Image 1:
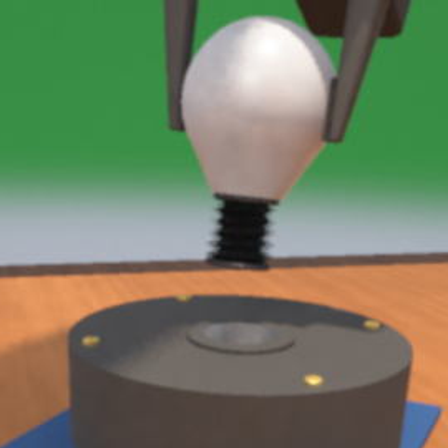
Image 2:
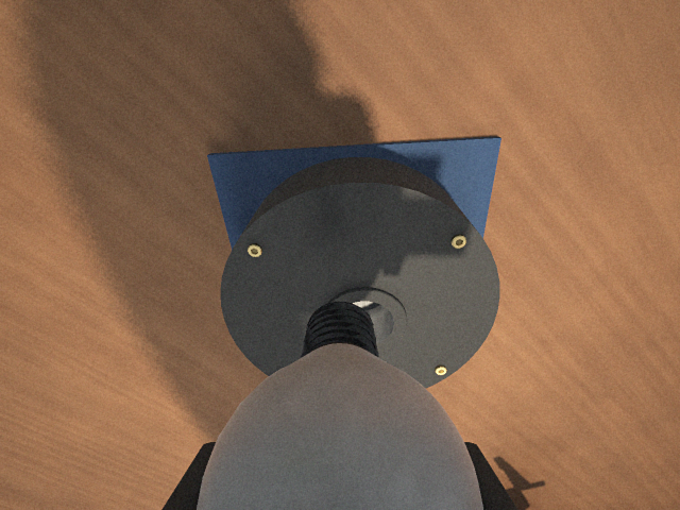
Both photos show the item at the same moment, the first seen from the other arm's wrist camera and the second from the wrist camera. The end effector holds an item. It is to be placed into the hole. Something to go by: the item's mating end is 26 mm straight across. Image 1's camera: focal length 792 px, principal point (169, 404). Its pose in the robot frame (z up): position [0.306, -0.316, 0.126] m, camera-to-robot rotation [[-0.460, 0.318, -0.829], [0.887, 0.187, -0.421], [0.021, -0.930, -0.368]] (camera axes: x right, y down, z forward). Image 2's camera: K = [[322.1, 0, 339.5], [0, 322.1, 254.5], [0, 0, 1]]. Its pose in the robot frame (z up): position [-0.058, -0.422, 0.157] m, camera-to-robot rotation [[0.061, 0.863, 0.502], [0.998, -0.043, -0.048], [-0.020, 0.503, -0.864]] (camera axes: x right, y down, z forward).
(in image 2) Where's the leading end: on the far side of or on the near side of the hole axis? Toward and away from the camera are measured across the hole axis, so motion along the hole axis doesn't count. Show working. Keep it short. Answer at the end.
Image 2: leading end at (340, 329), hole at (364, 324)
Image 1: leading end at (237, 266), hole at (240, 333)
Let g be the gap along the axis, d the offset away from image 2's camera, and s the offset to the right in image 2
s ≈ -10.1 mm
In image 2 it looks 1.2 mm out along the axis: 0.68 g + 0.74 d + 0.04 s = 1.2
In image 1 it looks 24.9 mm out along the axis: 0.96 g - 0.26 d - 0.11 s = 24.9
Solving: g = 20.3 mm, d = -16.5 mm
Answer: Near side

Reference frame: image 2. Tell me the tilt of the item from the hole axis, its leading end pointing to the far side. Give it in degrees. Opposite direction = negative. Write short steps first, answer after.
If it were straight, the item would be seen about 43° from end-on
It's seen about 34° from end-on
Its back end leans 43 - 34 = 9° to the near side, so its leading end points to the far side
Answer: 9

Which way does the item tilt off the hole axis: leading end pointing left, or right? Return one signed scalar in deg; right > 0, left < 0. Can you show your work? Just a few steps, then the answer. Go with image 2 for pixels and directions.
Leading end at (340, 329)
50 mm back along its center line: (340, 451)
If it were straight, that would be at (336, 471)
The difference has a component of 5.2 px right
At about 4.13 px/mm, that's 5.2 / 4.13 = 1.3 mm
Its back end leans asin(1.3 / 50) = 1° that way, so its leading end points left
Answer: -1
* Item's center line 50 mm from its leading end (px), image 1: (255, 128)
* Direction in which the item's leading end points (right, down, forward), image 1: [-0.12, 0.96, 0.25]
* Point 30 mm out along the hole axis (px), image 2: (367, 379)
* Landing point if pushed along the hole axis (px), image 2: (340, 296)
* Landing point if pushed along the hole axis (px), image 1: (234, 318)
